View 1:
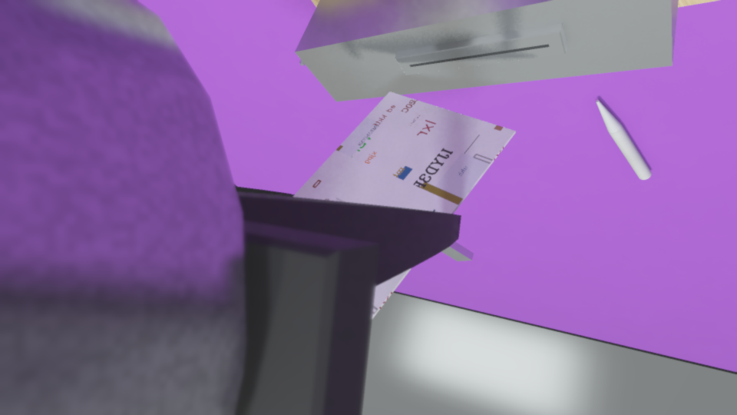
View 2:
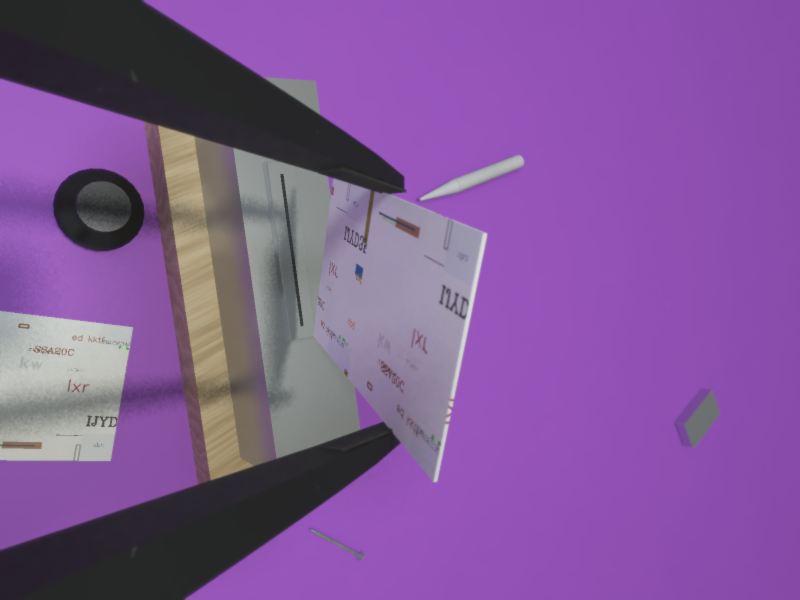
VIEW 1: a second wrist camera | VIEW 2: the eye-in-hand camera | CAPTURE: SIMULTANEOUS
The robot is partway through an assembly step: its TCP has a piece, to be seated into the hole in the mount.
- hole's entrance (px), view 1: (473, 56)
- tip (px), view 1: (447, 110)
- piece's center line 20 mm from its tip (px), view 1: (414, 148)
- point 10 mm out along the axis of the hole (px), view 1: (466, 77)
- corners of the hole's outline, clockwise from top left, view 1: (411, 64), (545, 44), (546, 47), (412, 66)
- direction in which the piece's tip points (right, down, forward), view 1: [0.62, -0.73, 0.30]
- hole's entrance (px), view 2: (292, 250)
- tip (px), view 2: (324, 257)
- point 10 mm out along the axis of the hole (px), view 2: (304, 248)
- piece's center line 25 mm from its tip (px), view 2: (351, 279)
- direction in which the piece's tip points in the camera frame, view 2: [-0.42, -0.31, 0.85]
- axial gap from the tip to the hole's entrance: 24.6 mm
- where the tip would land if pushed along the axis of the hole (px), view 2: (292, 261)
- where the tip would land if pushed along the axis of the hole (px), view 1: (463, 57)
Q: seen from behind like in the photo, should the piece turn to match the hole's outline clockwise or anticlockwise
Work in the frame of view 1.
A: anticlockwise
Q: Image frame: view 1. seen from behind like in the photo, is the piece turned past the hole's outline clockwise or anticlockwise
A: clockwise
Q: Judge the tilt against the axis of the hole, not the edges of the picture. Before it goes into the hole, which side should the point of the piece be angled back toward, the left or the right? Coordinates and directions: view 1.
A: It should be angled back toward the left.
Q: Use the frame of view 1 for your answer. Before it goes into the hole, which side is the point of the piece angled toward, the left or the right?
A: It's angled toward the right.
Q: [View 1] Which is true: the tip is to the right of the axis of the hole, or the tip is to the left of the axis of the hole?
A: left
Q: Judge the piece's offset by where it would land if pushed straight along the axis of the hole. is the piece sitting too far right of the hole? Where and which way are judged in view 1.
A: no
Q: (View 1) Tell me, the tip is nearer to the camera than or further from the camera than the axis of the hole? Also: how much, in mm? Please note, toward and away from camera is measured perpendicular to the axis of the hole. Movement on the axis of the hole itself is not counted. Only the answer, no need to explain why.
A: 1.7 mm further
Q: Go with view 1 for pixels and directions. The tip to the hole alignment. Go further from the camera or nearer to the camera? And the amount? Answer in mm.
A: 1.7 mm nearer
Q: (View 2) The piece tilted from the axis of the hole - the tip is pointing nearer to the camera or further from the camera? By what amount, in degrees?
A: 11° further
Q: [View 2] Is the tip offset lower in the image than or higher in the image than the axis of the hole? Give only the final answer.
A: lower
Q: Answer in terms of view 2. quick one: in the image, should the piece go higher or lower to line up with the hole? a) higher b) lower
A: a
